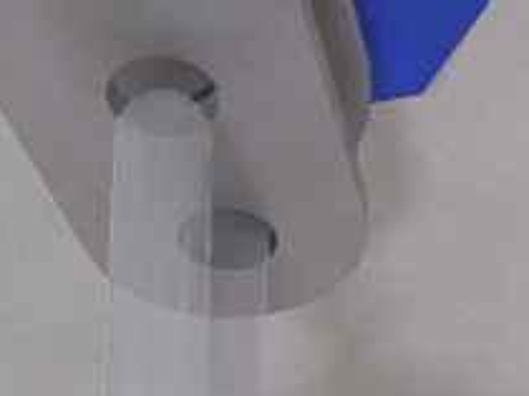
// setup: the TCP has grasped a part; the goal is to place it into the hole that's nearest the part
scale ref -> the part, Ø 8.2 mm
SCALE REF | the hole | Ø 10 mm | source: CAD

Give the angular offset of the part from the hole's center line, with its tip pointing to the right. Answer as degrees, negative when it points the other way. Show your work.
Tip at (164, 102)
20 mm back along its center line: (158, 297)
If it were straight, that would be at (147, 297)
The difference has a component of 11.1 px to the right
At about 12.32 px/mm, that's 11.1 / 12.32 = 0.9 mm
Its rear end leans asin(0.9 / 20) = 3° that way, so its tip points to the left
So: -3
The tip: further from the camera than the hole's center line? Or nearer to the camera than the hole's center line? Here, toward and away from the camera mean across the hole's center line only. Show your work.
Tip at (164, 102), hole at (162, 97)
Gap along the axis ≈ 1.8 mm
Pushed straight in, it lands at (165, 86)
Its miss has a component of 12.2 px nearer to the camera
Scale that way ≈ 8.07 px/mm
Offset = 12.2 / 8.07 = 1.5 mm
So: Nearer
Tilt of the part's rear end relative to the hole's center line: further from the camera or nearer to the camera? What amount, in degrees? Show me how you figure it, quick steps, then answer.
Tip at (164, 102)
20 mm back along its center line: (158, 297)
If it were straight, that would be at (147, 297)
The difference has a component of 0.8 px nearer to the camera
At about 7.1 px/mm, that's 0.8 / 7.1 = 0.1 mm
Its rear end leans asin(0.1 / 20) = 0° that way
So: 0°
